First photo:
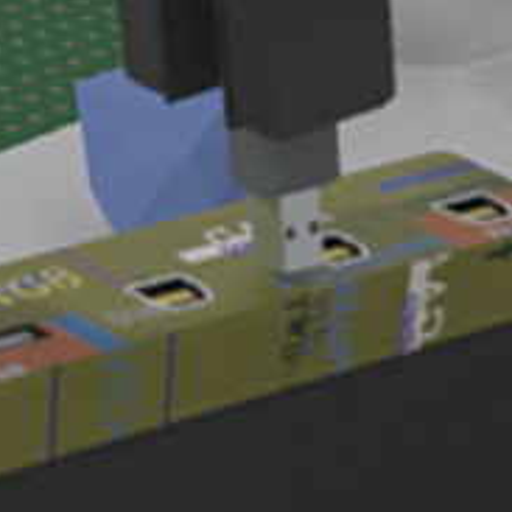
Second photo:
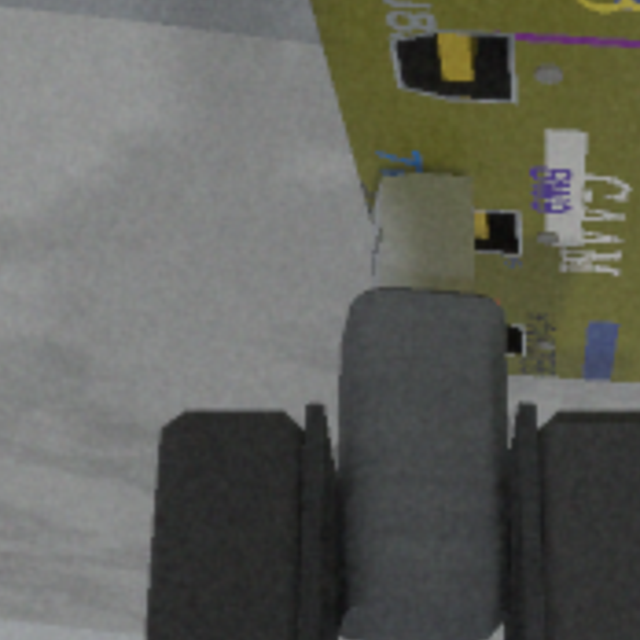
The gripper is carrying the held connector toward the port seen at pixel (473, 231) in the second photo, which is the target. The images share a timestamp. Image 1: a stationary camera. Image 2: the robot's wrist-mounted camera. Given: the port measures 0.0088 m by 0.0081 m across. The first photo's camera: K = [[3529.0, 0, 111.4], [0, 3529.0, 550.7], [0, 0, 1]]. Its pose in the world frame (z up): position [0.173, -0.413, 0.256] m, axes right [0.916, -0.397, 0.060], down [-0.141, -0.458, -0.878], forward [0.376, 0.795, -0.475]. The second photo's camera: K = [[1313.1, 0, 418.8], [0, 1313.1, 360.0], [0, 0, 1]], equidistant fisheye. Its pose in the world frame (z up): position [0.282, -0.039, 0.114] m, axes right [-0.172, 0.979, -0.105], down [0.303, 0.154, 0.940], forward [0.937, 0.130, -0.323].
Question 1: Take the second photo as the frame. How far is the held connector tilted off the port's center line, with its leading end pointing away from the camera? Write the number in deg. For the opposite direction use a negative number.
+7

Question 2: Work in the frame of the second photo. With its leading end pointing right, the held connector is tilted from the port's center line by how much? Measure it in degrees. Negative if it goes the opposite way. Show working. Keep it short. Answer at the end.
Leading end at (420, 197)
30 mm back along its center line: (420, 543)
If it were straight, that would be at (378, 552)
The difference has a component of 41.0 px right
At about 13.37 px/mm, that's 41.0 / 13.37 = 3.1 mm
Its tail end leans asin(3.1 / 30) = 6° that way, so its leading end points left
Final answer: -6

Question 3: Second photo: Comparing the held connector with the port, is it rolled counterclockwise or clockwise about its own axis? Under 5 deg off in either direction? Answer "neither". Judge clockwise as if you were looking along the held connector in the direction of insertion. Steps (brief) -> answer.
Across its leading end, its midline runs from (376, 193) to (463, 201)
Matched to the port, that would run from (376, 199) to (464, 195)
So it's rolled about 14° clockwise
Final answer: clockwise

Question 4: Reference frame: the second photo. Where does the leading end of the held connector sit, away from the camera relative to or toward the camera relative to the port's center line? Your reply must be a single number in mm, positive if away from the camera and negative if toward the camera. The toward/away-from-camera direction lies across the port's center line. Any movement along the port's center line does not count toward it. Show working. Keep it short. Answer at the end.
The second photo: leading end at (420, 197), port at (473, 231)
The first photo: leading end at (292, 261), port at (330, 249)
Let g be the gap along the axis, d the offset away from the second photo's camera, and s the offset to the right in the second photo
s ≈ -4.9 mm
In the second photo it looks -2.4 mm out along the axis: 0.91 g + 0.42 d + 0.01 s = -2.4
In the first photo it looks -5.0 mm across the axis (right is positive): 0.8 d - 0.61 s = -5.0
Solving: g = 2.0 mm, d = -10.0 mm
Final answer: -10.0

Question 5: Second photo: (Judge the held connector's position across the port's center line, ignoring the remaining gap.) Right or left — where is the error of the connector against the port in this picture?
Left

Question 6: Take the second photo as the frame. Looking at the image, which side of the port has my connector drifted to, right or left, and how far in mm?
Left, 4.9 mm
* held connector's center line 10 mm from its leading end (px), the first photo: (287, 192)
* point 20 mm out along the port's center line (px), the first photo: (344, 113)
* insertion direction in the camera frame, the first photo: [-0.06, 0.88, 0.48]
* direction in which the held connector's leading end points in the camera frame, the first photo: [0.10, 0.89, 0.45]
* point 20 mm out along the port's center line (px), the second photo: (452, 442)
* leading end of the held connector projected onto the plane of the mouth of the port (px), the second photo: (422, 175)
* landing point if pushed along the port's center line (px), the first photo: (291, 275)

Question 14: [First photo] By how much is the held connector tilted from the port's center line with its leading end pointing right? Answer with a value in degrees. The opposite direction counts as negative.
+9

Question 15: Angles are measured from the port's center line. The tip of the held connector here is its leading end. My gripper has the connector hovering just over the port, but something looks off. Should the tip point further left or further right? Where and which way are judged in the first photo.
Further left.
